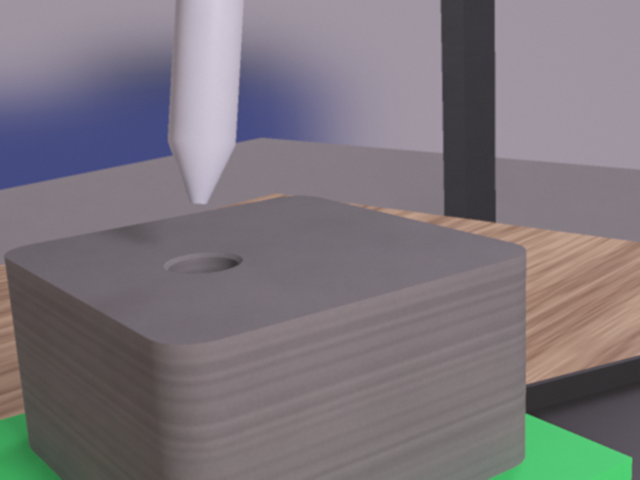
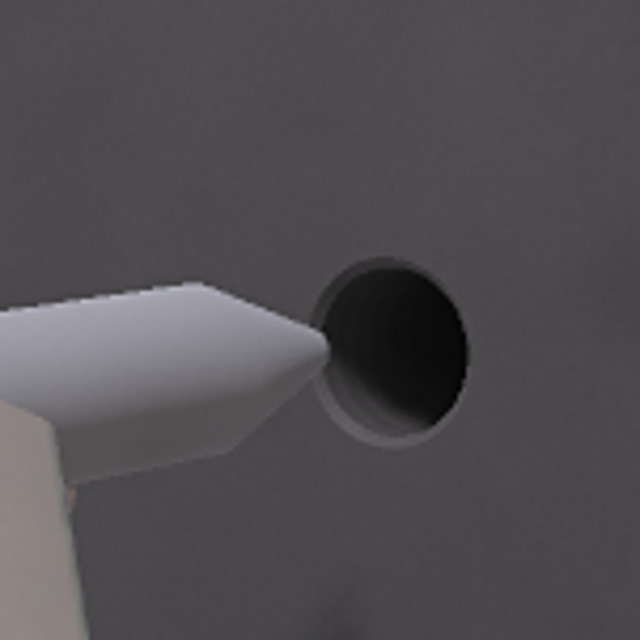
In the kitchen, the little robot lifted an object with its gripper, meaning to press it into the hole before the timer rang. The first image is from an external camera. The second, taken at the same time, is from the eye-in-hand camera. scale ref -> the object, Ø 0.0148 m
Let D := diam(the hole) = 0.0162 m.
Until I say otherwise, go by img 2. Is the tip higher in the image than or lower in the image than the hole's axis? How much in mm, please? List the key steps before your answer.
Tip at (314, 350), hole at (387, 353)
Gap along the axis ≈ 14.2 mm
Pushed straight in, it lands at (399, 337)
Its miss has a component of 13.8 px toward the top of the picture
Scale that way ≈ 10.71 px/mm
Offset = 13.8 / 10.71 = 1.3 mm
=> higher, 1.3 mm
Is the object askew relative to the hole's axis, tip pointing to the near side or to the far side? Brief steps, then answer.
If it were straight, the object would be seen about 34° from end-on
It's seen about 47° from end-on
Its back end leans 47 - 34 = 13° to the far side, so its tip points to the near side
=> near side
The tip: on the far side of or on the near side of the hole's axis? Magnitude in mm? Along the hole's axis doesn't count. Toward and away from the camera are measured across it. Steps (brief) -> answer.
Img 2: tip at (314, 350), hole at (387, 353)
Img 1: tip at (198, 203), hole at (203, 262)
Let g be the gap along the axis, d the offset away from img 2's camera, and s the offset downward in img 2
s ≈ -1.3 mm
In img 2 it looks 6.2 mm out along the axis: 0.54 g + 0.84 d = 6.2
In img 1 it looks 13.2 mm out along the axis: 0.97 g + 0.2 d + 0.17 s = 13.2
Solving: g = 14.2 mm, d = -1.7 mm
=> near side, 1.7 mm
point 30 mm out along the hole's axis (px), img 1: (192, 131)
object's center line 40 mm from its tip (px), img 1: (208, 21)
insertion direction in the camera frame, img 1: [0.05, 0.97, 0.24]
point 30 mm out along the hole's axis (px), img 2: (196, 384)
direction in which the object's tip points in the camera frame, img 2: [0.78, -0.15, 0.61]
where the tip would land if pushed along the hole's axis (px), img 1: (203, 265)
